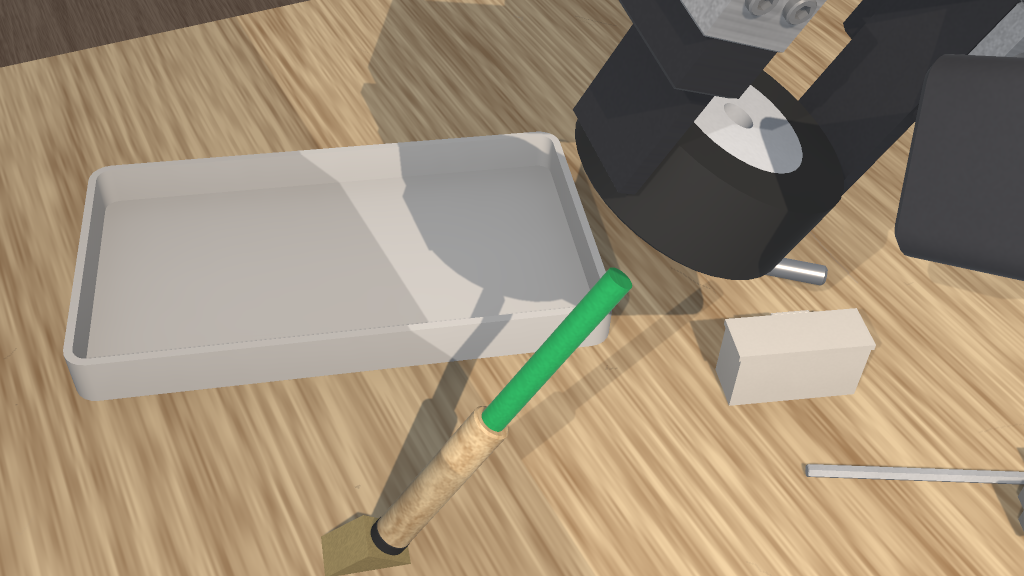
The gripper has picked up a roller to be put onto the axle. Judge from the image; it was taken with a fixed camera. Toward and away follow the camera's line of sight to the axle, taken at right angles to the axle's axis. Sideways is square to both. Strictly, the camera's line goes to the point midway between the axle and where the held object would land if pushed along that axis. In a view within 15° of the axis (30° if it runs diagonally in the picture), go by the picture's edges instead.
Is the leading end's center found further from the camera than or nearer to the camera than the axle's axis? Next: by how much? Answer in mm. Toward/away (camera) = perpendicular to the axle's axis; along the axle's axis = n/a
2.6 mm nearer
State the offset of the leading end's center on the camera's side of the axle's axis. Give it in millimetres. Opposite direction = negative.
2.6
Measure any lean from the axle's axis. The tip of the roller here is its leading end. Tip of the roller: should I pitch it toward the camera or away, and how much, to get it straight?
Toward, 9.2°
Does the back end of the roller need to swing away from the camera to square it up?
Yes
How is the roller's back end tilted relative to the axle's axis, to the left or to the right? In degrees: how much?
1.1 degrees left
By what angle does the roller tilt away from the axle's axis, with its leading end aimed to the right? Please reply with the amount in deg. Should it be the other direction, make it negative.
1.1
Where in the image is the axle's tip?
(620, 278)
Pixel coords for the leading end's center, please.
(679, 186)
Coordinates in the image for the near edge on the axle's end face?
(616, 283)
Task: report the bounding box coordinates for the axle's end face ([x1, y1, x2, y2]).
[608, 267, 632, 289]
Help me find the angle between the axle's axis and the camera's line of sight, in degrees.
64.4
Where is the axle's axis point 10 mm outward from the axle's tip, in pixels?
(649, 245)
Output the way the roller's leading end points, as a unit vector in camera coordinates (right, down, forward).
[-0.47, 0.62, 0.63]
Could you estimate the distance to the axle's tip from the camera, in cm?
23.4 cm
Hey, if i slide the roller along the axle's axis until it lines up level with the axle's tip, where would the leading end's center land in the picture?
(604, 271)
